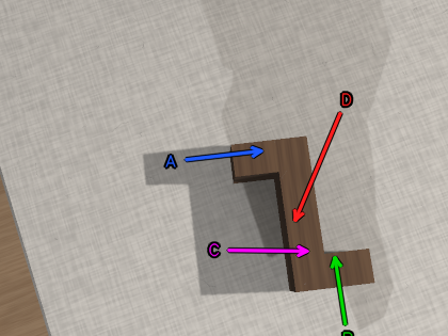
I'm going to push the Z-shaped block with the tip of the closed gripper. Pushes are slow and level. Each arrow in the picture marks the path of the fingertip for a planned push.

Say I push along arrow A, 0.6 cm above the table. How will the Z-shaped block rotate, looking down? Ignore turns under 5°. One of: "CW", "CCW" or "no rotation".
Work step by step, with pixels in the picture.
The push goes from (186, 159) to (261, 150).
In the picture, it goes mostly right.
The center of mass is at (297, 214).
The push's line passes above the center of mass.
Pushing right, above the center of mass, turns it clockwise.
Answer: CW
